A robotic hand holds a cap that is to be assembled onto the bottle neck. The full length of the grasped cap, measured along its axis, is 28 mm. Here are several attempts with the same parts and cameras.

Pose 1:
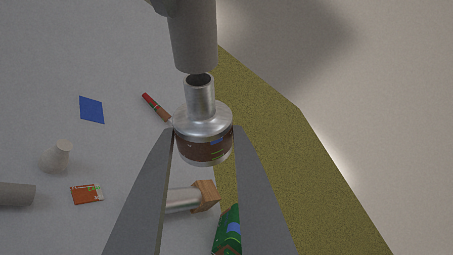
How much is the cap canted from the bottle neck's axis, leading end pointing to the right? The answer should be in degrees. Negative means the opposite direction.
0

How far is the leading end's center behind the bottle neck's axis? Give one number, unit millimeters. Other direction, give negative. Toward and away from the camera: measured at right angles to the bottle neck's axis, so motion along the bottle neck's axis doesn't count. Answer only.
0.0

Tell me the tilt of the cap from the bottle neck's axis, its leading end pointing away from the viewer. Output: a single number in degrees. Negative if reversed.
0
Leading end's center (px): x=196, y=63
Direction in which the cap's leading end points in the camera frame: [0.02, 0.73, 0.68]
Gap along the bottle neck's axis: 7.1 mm

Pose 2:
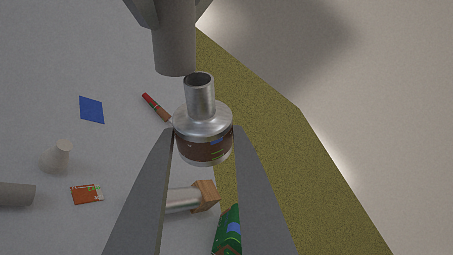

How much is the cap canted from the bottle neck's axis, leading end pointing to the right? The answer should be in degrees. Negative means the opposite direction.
-6

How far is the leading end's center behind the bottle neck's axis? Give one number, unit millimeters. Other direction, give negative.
7.3

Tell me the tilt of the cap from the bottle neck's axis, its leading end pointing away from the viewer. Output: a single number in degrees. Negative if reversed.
-7
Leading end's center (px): x=175, y=69
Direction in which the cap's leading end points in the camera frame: [-0.06, 0.82, 0.57]
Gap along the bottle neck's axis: 1.4 mm

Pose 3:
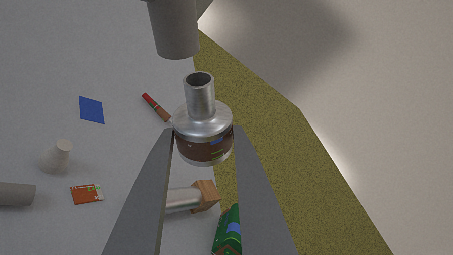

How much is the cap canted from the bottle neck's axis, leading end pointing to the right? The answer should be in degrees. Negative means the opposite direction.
0

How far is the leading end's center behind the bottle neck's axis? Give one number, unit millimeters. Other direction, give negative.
6.1

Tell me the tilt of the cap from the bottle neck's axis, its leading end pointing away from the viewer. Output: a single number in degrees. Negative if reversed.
0
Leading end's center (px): x=178, y=49
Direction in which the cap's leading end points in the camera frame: [0.02, 0.73, 0.68]
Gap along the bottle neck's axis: 10.2 mm

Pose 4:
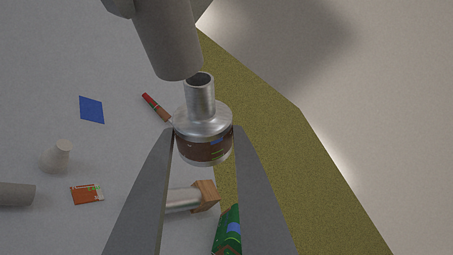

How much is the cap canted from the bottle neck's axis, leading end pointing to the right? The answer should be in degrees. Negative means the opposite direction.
8

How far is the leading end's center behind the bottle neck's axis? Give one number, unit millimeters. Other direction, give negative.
-11.7

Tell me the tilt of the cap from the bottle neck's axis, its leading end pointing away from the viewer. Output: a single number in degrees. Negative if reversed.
7
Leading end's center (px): x=179, y=65
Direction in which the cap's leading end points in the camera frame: [0.13, 0.62, 0.78]
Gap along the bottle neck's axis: 13.4 mm

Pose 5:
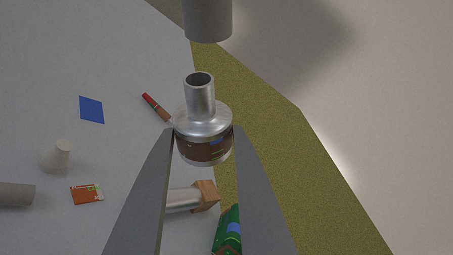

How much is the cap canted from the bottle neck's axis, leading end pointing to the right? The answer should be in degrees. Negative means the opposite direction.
0

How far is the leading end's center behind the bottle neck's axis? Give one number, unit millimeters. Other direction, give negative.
-1.7

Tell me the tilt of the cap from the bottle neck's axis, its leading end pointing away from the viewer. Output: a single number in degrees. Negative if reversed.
0
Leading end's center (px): x=208, y=33
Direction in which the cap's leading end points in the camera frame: [0.02, 0.73, 0.68]
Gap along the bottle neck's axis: 19.1 mm

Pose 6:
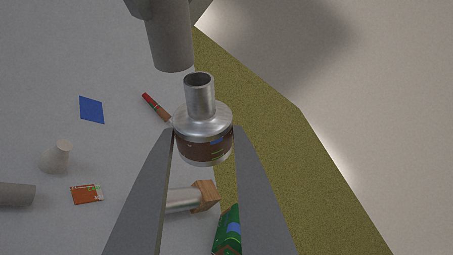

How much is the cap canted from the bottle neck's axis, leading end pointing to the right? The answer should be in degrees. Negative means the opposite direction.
0

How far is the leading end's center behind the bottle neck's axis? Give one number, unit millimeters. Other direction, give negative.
8.3

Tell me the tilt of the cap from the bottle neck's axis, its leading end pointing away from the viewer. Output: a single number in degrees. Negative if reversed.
0
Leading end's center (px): x=174, y=62
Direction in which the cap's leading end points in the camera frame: [0.02, 0.73, 0.68]
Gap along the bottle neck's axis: 3.8 mm

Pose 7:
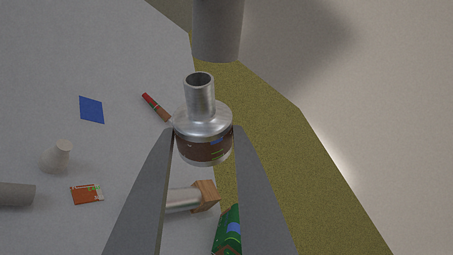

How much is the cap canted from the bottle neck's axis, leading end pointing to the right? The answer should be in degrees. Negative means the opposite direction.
-8

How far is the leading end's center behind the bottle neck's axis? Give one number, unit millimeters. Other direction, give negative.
-5.9

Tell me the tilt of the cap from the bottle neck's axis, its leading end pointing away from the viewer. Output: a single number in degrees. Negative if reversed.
-11
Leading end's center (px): x=214, y=55
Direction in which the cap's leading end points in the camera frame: [-0.10, 0.85, 0.52]
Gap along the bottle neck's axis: 12.7 mm

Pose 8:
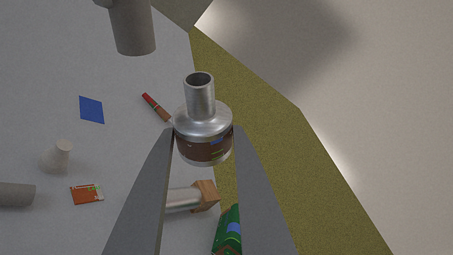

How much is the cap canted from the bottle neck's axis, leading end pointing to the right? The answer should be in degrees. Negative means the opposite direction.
-5

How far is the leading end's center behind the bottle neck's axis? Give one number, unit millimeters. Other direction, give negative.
25.1

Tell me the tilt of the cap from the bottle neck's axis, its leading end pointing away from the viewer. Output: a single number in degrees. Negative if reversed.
-4
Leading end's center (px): x=137, y=49
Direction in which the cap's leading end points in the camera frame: [-0.04, 0.79, 0.62]
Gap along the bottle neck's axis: 4.3 mm
